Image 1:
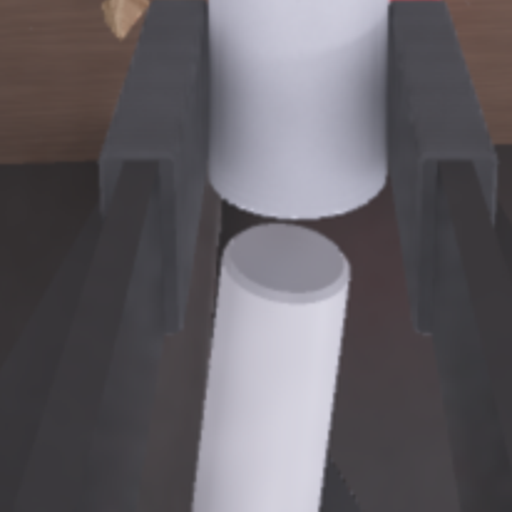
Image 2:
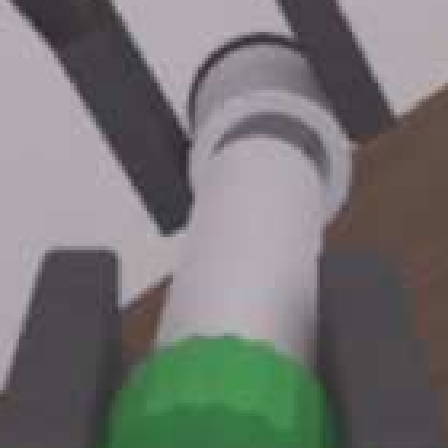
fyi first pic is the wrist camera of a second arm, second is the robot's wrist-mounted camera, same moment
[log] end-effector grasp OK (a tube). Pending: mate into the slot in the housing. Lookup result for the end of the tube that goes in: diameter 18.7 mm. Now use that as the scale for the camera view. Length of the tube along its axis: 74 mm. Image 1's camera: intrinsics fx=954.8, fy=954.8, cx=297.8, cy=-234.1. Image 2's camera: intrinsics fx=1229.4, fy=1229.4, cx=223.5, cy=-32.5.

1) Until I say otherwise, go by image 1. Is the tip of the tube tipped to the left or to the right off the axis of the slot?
Right
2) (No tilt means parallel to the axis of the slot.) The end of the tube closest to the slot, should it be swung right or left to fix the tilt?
It should be swung left.
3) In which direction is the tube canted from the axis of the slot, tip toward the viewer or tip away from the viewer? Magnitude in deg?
Toward, 1°
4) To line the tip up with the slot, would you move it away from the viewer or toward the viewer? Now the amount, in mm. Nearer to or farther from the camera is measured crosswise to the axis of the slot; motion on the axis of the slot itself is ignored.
Away, 1 mm
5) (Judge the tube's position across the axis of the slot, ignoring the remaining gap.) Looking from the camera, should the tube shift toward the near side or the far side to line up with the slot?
Far side
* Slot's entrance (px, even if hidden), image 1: [297, 172]
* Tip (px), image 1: [287, 256]
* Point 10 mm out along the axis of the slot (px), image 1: [296, 238]
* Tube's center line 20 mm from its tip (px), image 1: [270, 384]
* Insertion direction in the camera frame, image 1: [0.01, -1.00, -0.06]
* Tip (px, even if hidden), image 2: [261, 192]
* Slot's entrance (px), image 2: [270, 170]
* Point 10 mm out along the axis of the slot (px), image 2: [272, 190]
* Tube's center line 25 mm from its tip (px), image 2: [249, 269]
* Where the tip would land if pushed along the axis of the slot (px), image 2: [259, 167]
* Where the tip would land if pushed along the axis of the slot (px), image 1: [287, 176]
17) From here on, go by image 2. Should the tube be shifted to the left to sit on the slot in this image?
No
